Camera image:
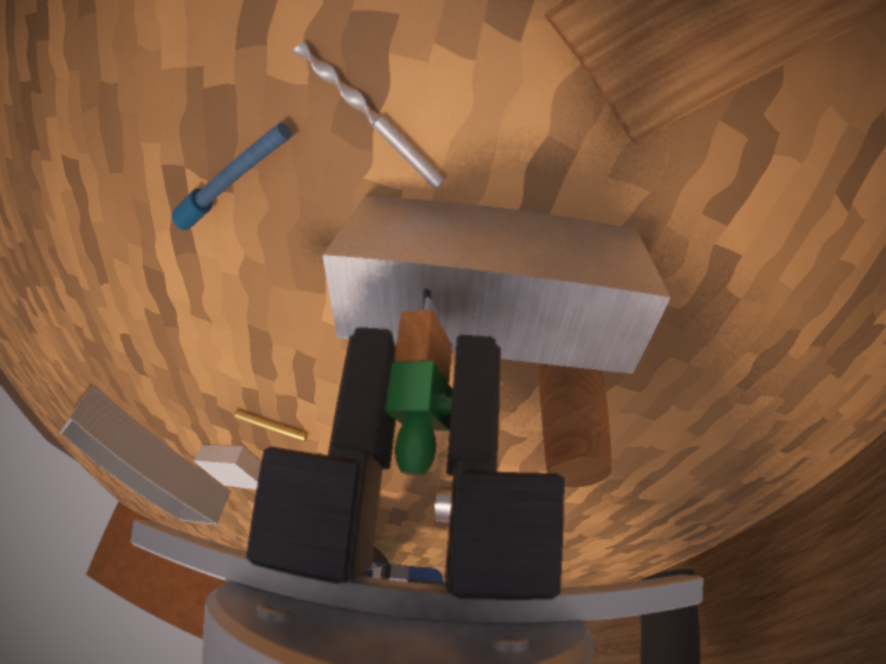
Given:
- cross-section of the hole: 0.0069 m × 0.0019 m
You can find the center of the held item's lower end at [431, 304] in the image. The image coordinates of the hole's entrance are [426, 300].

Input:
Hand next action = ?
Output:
Tilt the held item's back end 6.6 degrees left and 18.0 degrees towards the camera, pivoting on its tip. Turn it 16.1 degrees clockwise, as seen from its back end. Move the held item 1.2 mm left. Then slide it straight in.
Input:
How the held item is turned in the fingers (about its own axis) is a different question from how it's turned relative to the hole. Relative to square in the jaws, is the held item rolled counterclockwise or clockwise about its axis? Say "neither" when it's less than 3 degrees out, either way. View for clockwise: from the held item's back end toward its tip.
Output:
counterclockwise
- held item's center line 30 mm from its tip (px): [417, 433]
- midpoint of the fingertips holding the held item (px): [426, 356]
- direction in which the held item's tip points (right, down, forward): [0.08, -0.88, 0.47]
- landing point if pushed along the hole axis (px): [431, 301]
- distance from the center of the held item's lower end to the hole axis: 1.2 mm
